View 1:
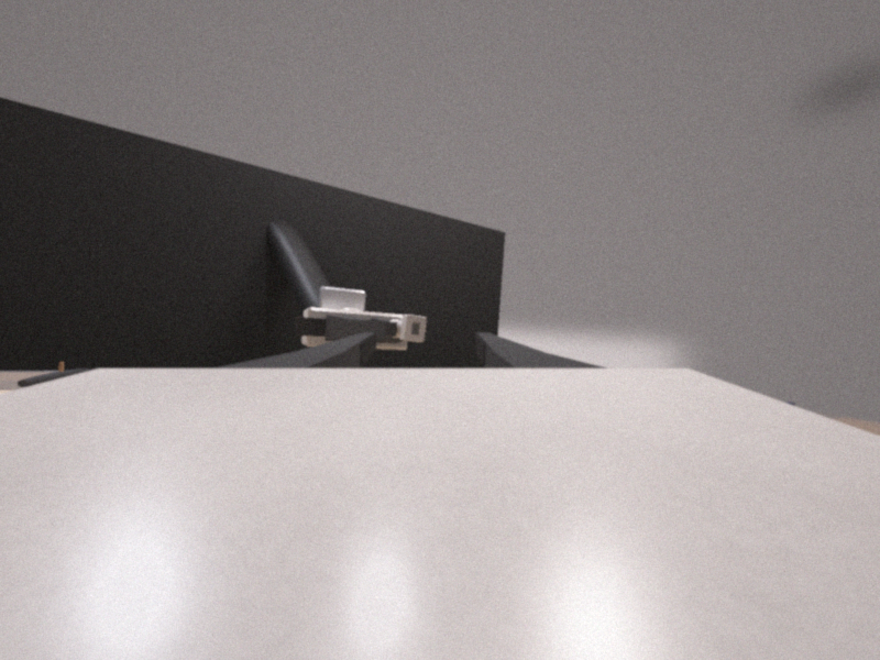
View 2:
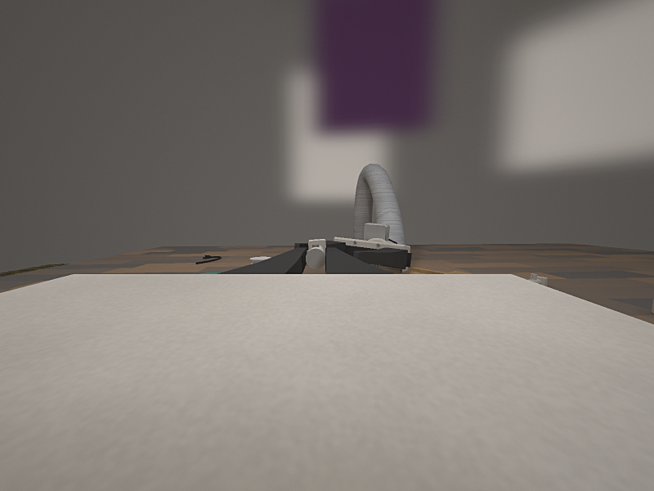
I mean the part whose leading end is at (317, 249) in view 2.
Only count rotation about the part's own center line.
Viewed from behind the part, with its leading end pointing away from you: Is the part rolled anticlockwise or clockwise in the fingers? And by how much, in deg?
4° anticlockwise
